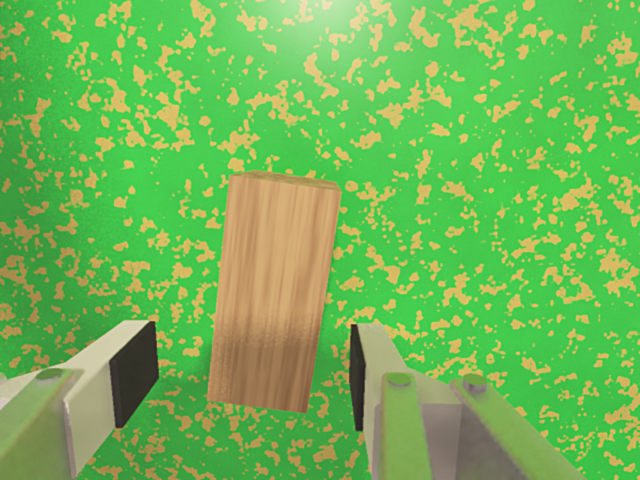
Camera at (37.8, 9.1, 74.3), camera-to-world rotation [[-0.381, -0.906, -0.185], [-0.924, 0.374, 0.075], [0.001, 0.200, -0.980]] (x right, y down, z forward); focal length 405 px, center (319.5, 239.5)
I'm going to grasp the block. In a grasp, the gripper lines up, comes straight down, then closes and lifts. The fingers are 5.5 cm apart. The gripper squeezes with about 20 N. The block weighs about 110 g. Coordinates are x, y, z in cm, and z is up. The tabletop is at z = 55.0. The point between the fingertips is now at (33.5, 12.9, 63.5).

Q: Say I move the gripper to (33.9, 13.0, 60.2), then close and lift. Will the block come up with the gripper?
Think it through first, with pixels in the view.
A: Open fingertips: (187, 298) and (337, 300)
Their height above the table: 5.2 cm
Way in: clear.
The fingers overlap it by 0.5 cm from their tips.
Width at the pads: 3.9 cm
Once gripped, the pads press on it about 5° from head-on.
Weight: about 110 g
Center of mass: (278, 278), 0.1 cm horizontally from the middle of where it's gripped
The pads can hold that.
Answer: Yes.

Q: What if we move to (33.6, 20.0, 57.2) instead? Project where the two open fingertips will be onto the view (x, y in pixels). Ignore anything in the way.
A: (71, 337) and (193, 339)

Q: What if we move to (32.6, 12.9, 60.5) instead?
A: (202, 333) and (353, 335)
